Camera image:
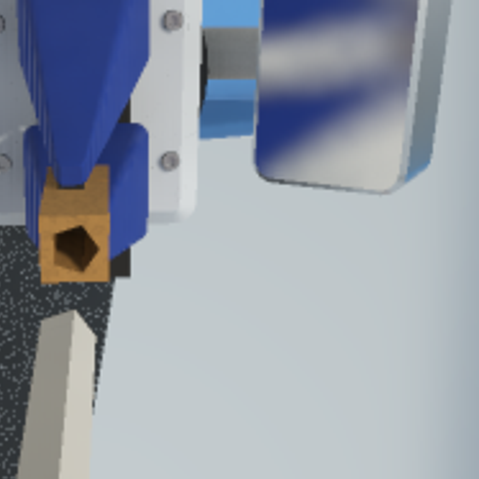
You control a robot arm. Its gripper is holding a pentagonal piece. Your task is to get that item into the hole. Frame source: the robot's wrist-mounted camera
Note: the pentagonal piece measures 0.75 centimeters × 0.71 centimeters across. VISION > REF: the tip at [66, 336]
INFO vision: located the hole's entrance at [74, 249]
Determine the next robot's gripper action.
It's lined up and straight, so slide it straight in.
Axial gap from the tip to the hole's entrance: 39.3 mm
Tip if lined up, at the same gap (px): [66, 336]
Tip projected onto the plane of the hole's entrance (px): [74, 249]
